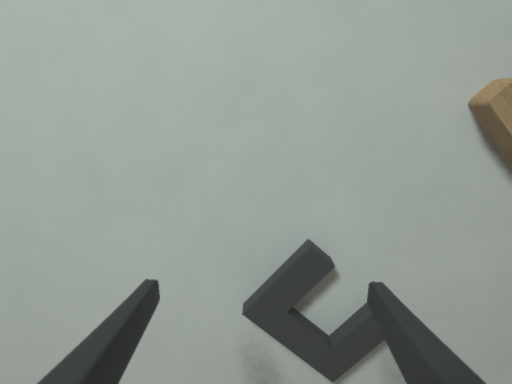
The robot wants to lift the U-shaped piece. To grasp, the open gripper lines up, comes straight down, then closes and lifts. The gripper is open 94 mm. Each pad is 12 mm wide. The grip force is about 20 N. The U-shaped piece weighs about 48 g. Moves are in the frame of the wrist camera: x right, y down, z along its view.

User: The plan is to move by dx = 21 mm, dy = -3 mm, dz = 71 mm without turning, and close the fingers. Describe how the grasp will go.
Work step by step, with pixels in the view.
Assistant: Open fingertips: (222, 251) and (358, 252)
Their height above the table: 7 mm
Way in: clear.
The fingers overlap it by 5 mm from their tips.
They meet a corner or a slope.
That's too steep for friction to hold.
Answer: It slips out as the fingers close.

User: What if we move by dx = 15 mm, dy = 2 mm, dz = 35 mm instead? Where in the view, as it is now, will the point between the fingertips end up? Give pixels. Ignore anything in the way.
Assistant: (287, 274)

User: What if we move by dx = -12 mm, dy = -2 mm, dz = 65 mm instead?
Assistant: (243, 255)

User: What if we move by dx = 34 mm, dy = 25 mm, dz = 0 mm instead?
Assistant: (339, 346)

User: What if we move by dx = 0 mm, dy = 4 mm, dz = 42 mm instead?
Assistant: (261, 273)
